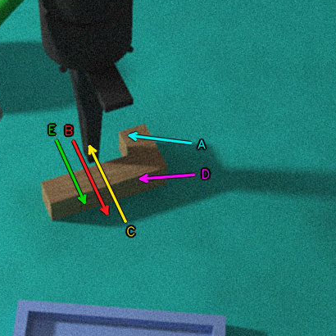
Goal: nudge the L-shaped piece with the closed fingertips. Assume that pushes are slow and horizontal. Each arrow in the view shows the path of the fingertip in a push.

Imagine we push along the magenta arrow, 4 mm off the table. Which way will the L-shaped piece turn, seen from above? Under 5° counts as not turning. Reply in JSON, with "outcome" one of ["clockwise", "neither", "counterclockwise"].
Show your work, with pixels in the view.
The push goes from [194, 174] to [140, 178].
In the view, it goes mostly left.
The center of mass is at [111, 176]. Projected to the push's height, it's at [111, 181].
The push's line passes through the center of mass.
Pushing left, through the center of mass, slides it with almost no turn.
Answer: {"outcome": "neither"}
